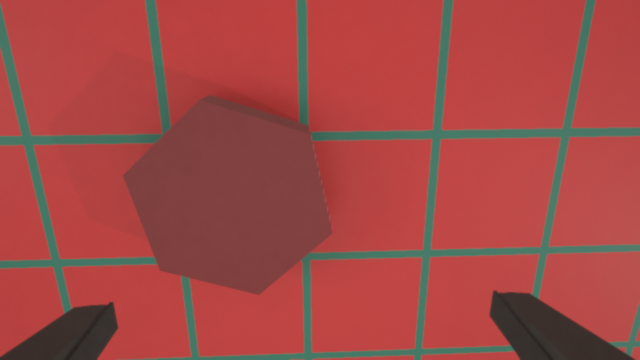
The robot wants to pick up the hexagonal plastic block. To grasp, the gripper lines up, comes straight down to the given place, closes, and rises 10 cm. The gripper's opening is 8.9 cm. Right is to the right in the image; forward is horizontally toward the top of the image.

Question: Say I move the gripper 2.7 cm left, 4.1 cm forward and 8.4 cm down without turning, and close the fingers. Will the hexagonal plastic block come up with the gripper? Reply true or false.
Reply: false
